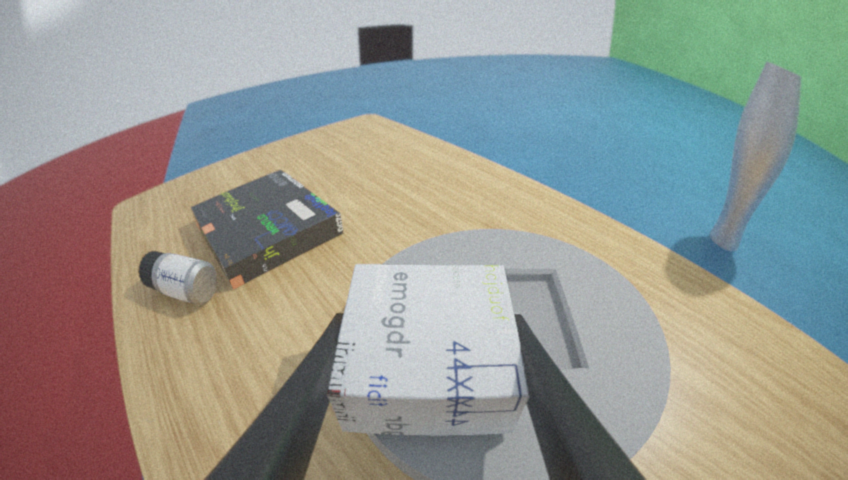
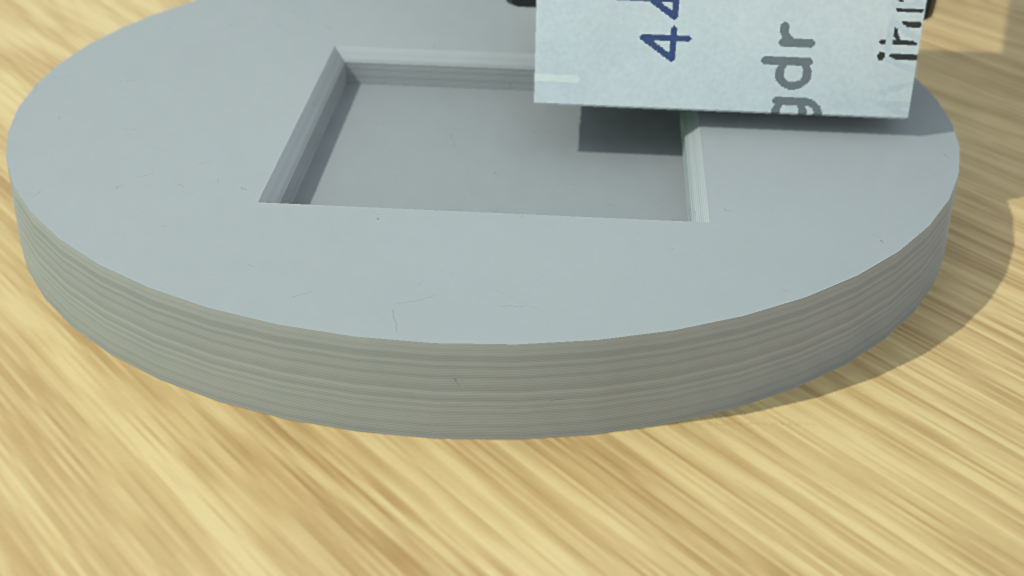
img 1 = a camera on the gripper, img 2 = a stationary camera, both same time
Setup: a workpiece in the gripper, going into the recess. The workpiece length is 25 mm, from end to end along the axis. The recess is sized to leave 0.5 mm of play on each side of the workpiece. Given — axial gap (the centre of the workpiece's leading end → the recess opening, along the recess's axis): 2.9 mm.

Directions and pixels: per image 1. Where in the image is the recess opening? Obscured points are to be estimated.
(505, 314)

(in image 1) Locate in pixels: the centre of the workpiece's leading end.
(428, 367)

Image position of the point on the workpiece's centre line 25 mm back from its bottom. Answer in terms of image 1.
(428, 322)

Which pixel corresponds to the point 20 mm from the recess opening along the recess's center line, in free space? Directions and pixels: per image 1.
(513, 280)

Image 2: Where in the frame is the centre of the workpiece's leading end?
(710, 47)

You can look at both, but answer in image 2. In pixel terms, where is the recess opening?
(499, 123)

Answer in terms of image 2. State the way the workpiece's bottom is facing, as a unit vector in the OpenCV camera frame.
[-0.02, 0.87, 0.50]

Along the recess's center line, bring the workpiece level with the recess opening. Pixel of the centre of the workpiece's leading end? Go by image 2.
(709, 64)

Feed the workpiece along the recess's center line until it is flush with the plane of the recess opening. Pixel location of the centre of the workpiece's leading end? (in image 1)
(428, 371)

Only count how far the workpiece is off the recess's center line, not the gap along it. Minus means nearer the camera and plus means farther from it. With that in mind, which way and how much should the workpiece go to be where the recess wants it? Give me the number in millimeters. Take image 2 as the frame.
-28.0 mm

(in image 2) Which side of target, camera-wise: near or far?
Far.

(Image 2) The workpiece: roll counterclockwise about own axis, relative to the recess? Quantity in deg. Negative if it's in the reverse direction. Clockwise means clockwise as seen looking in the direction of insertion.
0

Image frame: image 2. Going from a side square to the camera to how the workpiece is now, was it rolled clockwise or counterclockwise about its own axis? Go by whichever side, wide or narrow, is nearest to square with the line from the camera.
counterclockwise
